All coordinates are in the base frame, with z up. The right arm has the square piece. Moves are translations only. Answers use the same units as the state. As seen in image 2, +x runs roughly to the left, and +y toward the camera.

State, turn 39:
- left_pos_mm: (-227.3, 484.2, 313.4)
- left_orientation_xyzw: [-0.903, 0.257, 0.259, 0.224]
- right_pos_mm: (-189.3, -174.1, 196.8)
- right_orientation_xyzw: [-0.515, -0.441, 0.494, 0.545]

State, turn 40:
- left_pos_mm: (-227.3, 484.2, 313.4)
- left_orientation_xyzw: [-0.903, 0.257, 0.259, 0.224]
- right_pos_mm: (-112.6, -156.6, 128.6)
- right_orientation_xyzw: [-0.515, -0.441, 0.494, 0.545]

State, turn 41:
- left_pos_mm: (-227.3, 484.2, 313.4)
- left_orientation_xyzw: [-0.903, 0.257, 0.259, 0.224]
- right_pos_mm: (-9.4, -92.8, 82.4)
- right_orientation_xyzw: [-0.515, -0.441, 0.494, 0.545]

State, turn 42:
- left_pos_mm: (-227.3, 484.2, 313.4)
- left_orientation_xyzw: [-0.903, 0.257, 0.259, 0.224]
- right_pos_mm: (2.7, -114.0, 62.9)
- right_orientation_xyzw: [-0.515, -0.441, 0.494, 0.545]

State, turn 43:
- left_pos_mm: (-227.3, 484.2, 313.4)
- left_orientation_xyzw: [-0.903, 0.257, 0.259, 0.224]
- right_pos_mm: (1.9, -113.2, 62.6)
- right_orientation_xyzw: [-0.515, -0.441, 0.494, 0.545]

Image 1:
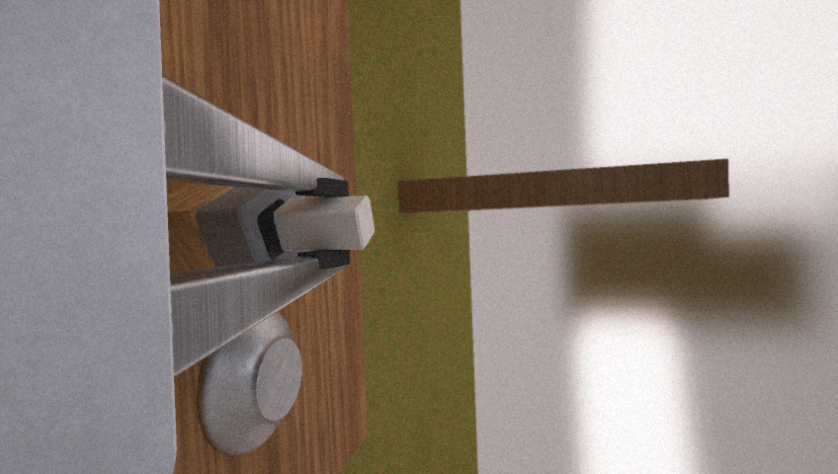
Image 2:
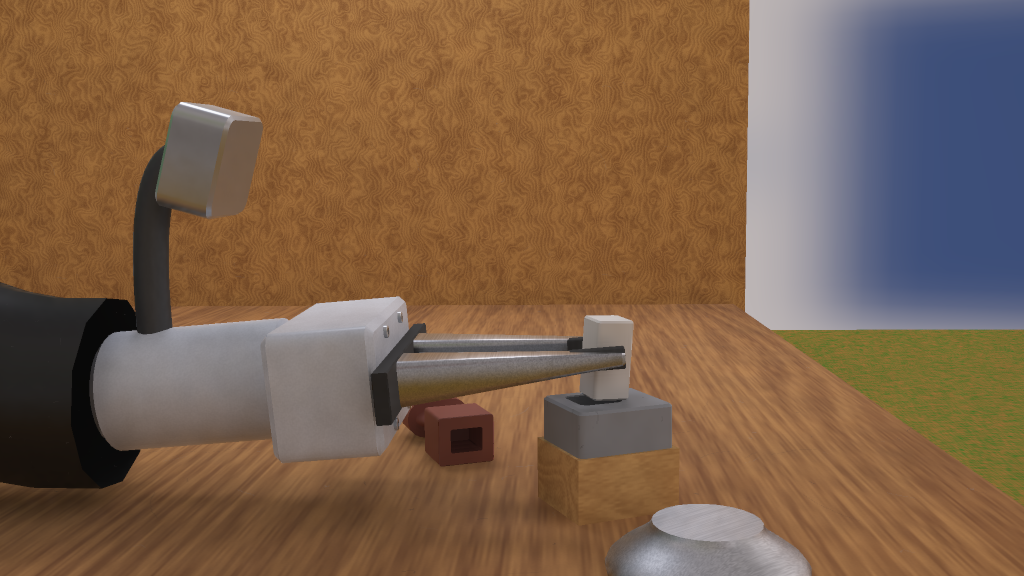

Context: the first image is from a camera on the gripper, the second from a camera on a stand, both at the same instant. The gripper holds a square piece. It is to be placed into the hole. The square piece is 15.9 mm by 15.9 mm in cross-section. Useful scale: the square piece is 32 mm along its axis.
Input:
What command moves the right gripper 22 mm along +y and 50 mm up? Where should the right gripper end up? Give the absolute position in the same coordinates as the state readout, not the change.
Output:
(1.9, -91.2, 112.6)
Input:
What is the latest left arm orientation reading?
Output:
[-0.903, 0.257, 0.259, 0.224]
